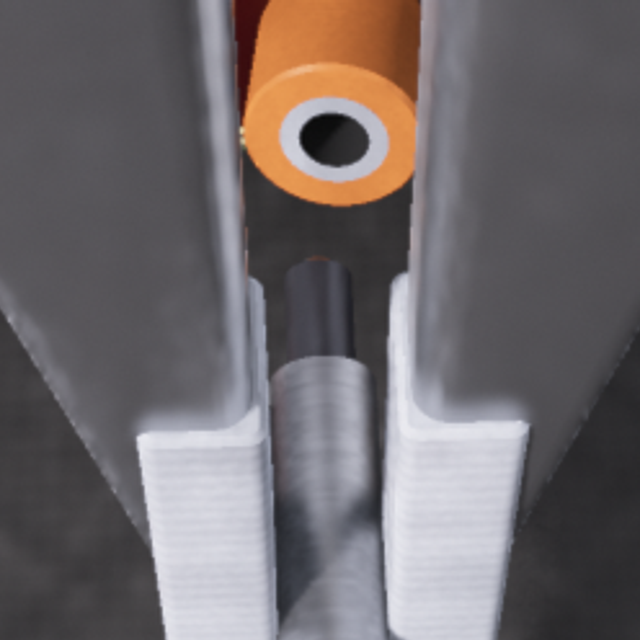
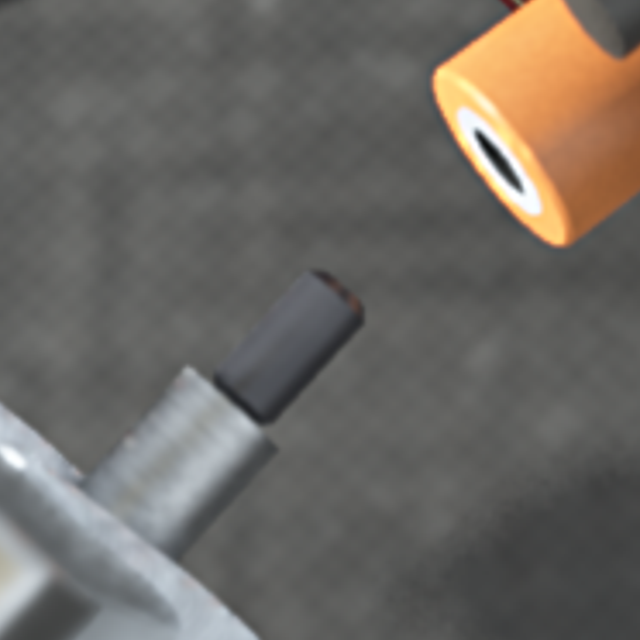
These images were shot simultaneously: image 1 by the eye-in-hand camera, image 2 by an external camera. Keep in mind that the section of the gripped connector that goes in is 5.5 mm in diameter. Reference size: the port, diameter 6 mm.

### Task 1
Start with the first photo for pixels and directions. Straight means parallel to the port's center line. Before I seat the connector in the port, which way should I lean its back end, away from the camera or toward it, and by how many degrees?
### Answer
Toward the camera, by 7.7 degrees.

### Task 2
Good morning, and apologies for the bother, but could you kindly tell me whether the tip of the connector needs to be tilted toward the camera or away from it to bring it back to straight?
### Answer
Away

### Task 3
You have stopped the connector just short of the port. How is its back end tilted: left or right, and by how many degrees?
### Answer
Right, 8.3°

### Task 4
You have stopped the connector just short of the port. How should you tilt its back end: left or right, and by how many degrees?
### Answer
Left, 8.3°

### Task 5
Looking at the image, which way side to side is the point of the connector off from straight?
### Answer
Left

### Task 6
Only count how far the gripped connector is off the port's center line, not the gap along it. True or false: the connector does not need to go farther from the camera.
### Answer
True

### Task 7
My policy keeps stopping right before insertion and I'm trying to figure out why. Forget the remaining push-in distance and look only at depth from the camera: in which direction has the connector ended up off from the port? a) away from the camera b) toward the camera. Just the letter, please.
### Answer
a
